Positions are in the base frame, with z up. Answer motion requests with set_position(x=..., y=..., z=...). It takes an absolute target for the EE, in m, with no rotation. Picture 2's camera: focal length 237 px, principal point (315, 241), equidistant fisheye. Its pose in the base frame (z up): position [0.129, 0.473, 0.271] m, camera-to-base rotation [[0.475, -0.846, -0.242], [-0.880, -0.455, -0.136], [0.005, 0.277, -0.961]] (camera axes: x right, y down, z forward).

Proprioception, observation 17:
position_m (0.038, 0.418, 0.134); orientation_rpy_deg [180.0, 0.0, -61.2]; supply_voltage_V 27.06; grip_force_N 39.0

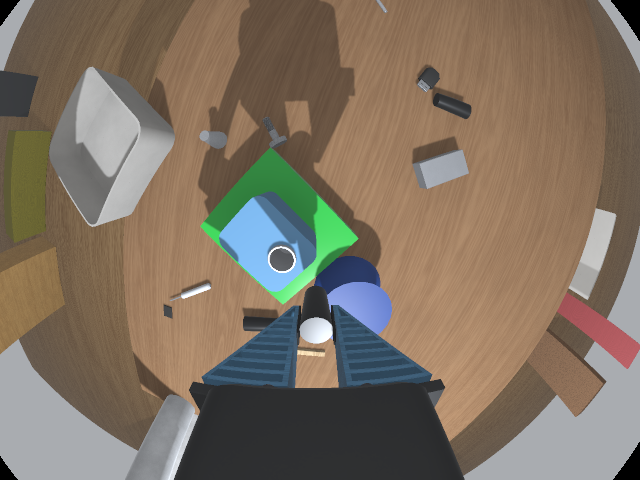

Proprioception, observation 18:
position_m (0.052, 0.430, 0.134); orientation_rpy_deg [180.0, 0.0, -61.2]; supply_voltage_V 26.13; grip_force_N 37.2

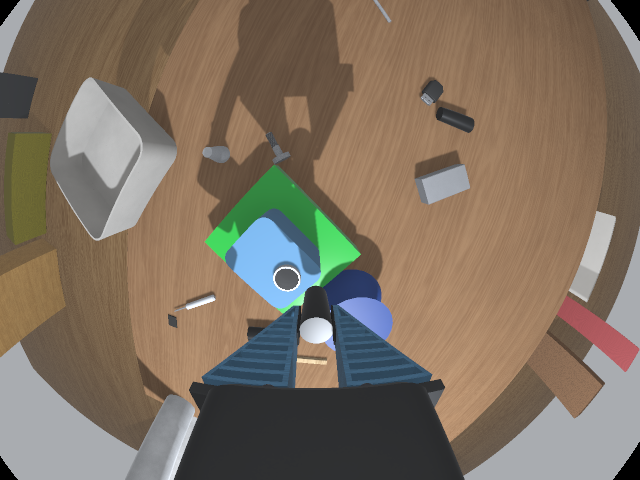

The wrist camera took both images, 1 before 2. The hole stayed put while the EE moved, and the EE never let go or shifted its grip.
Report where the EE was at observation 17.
(0.038, 0.418, 0.134)
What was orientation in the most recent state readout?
[180.0, 0.0, -61.2]
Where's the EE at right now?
(0.052, 0.430, 0.134)
